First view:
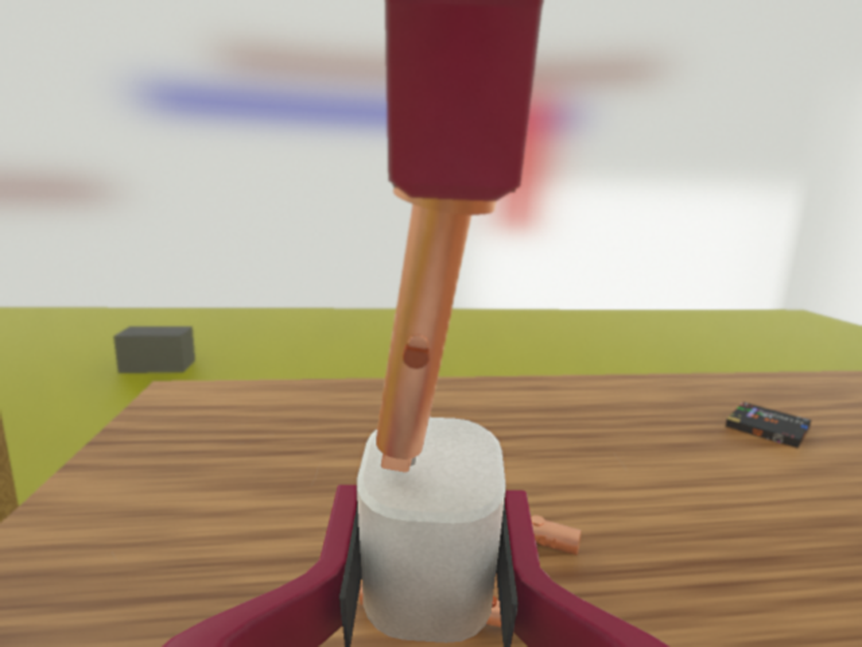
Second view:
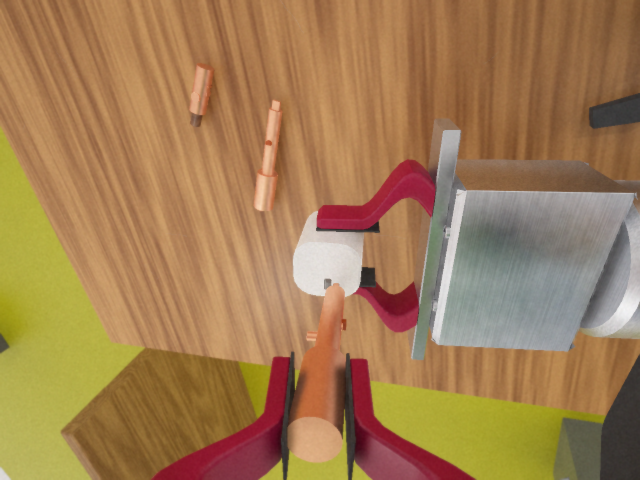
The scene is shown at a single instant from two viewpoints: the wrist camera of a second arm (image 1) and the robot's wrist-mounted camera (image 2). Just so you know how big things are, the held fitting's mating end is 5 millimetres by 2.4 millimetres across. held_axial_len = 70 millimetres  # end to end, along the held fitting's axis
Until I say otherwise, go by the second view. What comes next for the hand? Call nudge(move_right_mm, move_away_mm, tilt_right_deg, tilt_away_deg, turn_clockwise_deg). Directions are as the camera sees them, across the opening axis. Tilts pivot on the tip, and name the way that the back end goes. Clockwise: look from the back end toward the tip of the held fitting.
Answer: nudge(-3.5, 0.0, 0, 9, 1)

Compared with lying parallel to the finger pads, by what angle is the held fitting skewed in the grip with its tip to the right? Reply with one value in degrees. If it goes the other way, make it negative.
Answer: 5
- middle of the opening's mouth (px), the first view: (399, 459)
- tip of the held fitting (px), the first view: (395, 466)
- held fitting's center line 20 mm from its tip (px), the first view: (413, 366)
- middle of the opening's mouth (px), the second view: (327, 284)
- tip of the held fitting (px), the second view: (336, 288)
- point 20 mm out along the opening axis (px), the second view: (320, 317)
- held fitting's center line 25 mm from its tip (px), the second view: (330, 324)
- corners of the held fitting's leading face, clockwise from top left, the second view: (333, 282), (339, 282), (338, 294), (332, 293)
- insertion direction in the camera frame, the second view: [0.14, -0.49, 0.86]
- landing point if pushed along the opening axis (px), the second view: (336, 285)
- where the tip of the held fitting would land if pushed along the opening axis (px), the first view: (395, 473)
